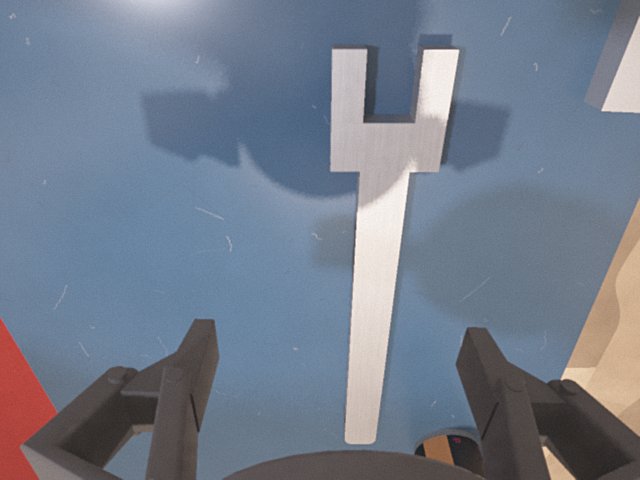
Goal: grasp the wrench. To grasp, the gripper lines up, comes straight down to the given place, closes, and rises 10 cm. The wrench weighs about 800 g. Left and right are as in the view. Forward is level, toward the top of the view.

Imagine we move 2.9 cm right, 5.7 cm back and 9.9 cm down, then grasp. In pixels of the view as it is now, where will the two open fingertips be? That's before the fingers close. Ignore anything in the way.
(313, 283) and (447, 287)

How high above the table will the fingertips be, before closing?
0.4 cm

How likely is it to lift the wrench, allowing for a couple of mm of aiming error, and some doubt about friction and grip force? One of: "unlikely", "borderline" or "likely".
likely

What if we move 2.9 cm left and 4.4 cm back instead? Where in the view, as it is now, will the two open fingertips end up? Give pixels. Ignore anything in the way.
(156, 421) and (364, 426)

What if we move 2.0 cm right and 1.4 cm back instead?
(281, 368) and (511, 375)

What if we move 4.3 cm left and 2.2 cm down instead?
(114, 294) and (330, 301)

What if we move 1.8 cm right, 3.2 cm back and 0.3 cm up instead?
(276, 408) and (496, 414)
